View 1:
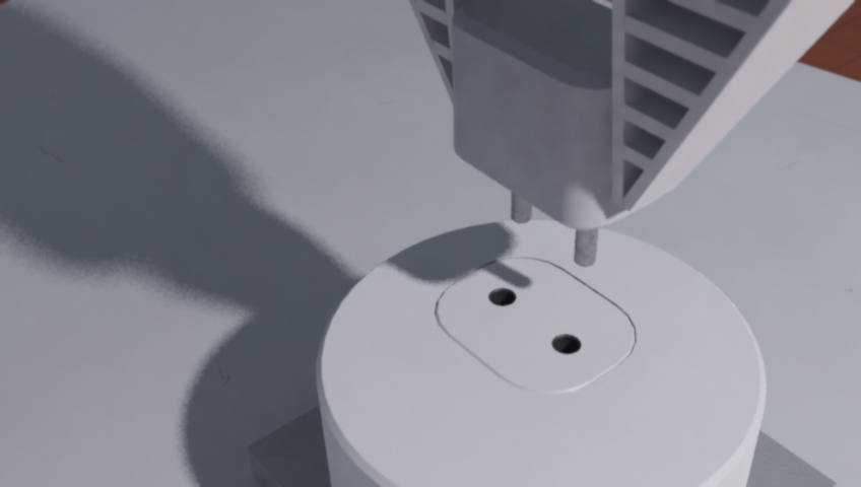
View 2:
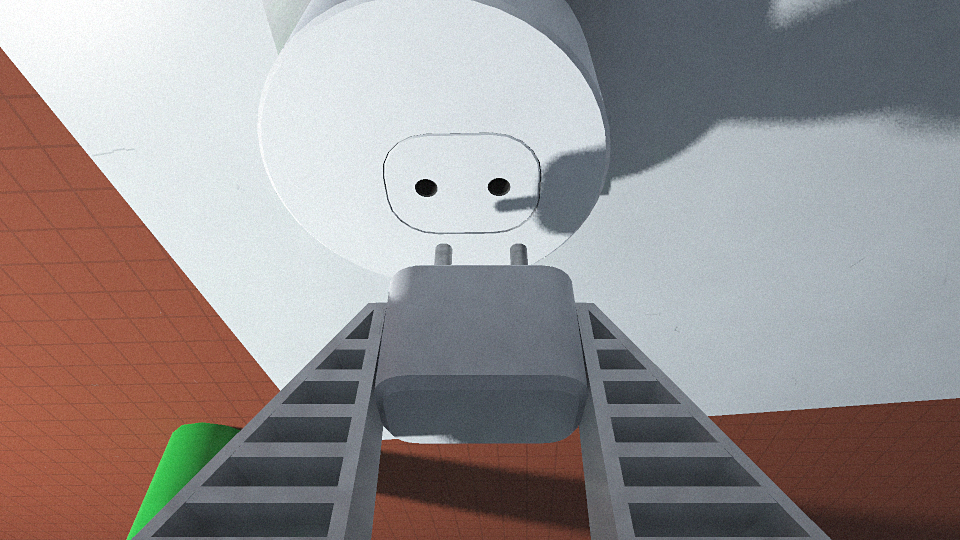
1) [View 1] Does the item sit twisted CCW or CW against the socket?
It sits twisted 1.6° CW.
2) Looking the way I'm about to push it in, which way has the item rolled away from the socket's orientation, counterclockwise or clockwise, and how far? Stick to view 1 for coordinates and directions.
Clockwise, 1.6°.
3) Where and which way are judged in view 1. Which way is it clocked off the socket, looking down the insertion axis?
Clockwise
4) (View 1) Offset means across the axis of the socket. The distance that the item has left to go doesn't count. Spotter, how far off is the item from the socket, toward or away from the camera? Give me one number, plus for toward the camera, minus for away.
-9.8 mm
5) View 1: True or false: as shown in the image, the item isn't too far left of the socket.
True
